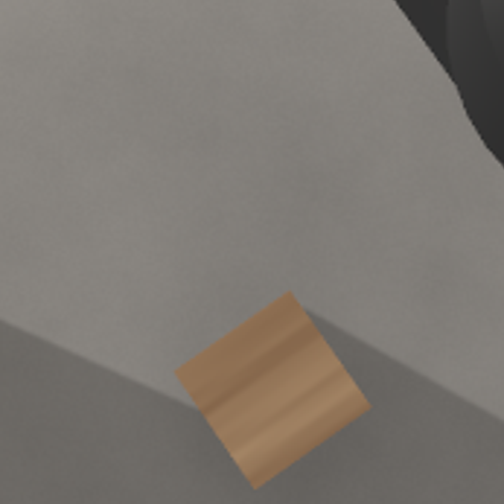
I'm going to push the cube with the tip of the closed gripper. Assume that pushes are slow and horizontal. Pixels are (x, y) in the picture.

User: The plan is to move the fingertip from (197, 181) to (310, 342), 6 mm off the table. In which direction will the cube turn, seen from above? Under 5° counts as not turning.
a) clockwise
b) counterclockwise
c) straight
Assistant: a
